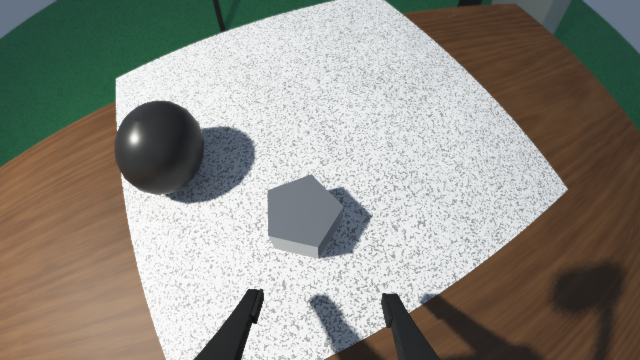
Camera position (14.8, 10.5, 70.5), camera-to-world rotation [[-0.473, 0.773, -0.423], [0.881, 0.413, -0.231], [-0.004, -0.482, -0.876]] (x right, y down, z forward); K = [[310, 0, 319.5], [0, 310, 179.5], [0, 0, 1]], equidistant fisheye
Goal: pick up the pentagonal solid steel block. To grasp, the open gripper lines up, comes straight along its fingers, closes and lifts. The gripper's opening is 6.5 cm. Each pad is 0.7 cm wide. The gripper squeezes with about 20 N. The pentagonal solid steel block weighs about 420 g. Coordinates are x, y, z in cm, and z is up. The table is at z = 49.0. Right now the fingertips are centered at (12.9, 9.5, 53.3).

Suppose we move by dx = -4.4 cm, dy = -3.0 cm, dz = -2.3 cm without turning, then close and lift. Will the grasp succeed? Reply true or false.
true

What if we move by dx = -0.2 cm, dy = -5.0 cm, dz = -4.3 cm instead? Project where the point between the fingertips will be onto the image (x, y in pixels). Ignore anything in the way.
(261, 268)

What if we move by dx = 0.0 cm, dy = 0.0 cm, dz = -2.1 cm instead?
(322, 301)

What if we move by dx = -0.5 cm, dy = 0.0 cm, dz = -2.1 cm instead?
(326, 294)

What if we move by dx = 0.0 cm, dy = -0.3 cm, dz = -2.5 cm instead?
(318, 299)

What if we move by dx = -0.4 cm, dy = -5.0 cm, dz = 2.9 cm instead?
(238, 233)
